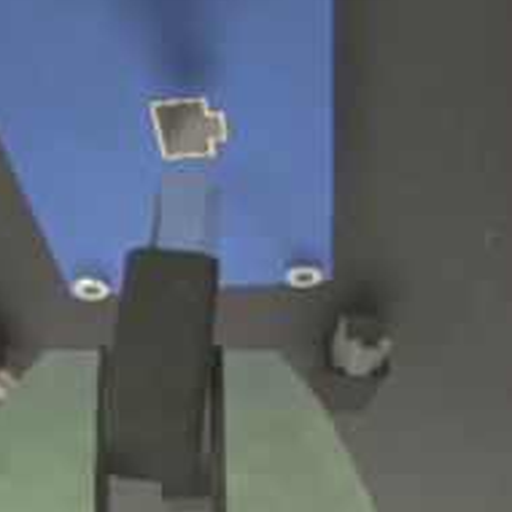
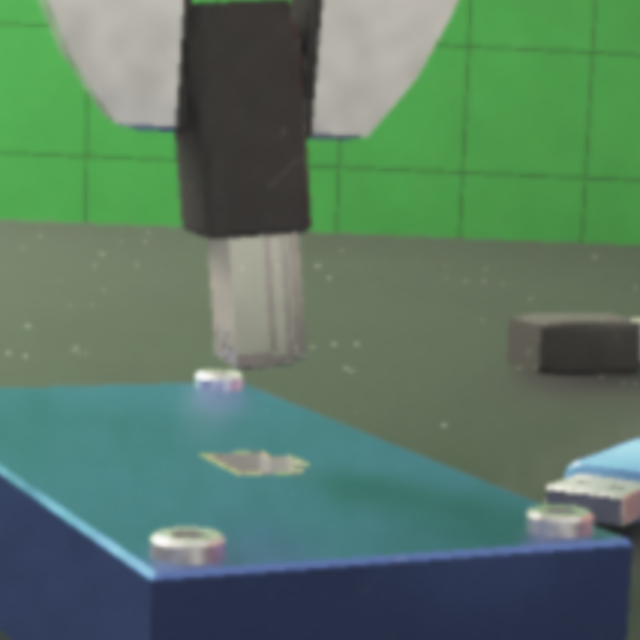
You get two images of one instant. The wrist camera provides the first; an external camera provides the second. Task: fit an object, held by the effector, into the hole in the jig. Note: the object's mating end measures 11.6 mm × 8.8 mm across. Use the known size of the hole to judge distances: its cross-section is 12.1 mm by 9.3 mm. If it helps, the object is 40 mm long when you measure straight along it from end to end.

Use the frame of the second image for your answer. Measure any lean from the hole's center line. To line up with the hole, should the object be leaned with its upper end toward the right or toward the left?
Its upper end should be leaned toward the right.
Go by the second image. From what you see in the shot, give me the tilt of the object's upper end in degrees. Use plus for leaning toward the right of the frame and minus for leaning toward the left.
-5.6°
